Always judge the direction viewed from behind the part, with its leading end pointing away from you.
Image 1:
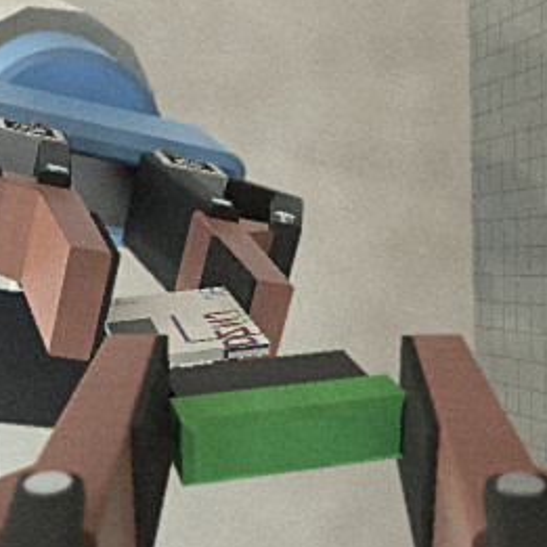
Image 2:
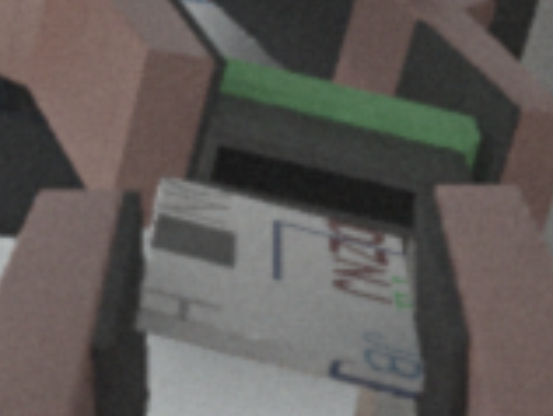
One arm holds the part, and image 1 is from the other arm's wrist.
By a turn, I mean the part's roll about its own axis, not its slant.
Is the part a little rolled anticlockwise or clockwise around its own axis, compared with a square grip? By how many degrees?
Clockwise, 16°
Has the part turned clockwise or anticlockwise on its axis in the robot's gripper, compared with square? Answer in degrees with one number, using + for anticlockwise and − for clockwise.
-16
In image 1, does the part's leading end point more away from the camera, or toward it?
Toward
